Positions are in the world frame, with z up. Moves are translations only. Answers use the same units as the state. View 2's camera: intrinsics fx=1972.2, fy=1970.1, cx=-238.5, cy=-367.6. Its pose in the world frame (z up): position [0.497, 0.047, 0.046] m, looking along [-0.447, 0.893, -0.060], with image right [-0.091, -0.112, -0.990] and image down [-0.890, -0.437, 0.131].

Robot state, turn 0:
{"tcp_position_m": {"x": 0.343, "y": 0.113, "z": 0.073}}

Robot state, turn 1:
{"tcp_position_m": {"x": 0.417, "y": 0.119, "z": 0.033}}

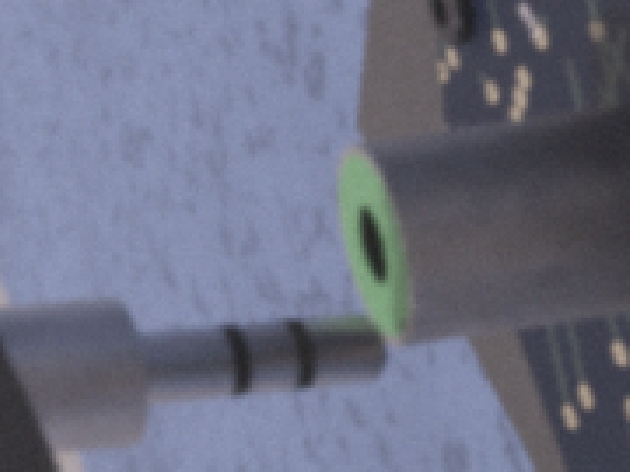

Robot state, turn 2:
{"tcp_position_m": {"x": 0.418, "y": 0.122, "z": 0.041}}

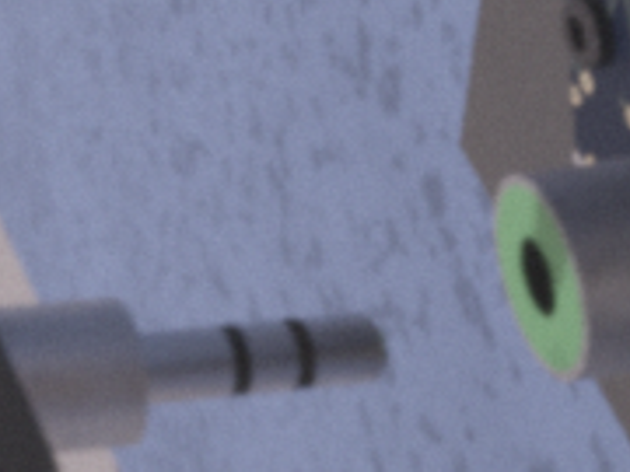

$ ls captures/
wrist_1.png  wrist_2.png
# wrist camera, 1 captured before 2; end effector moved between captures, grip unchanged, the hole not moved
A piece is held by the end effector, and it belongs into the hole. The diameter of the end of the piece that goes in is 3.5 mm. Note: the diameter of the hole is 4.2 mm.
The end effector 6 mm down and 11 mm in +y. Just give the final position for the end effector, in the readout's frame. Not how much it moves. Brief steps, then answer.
Now at {"x": 0.418, "y": 0.122, "z": 0.041}
Move by {"x": 0.000, "y": 0.011, "z": -0.006}
x: 0.418 + 0.000 = 0.418
y: 0.122 + 0.011 = 0.133
z: 0.041 - 0.006 = 0.035
=> {"x": 0.418, "y": 0.133, "z": 0.035}
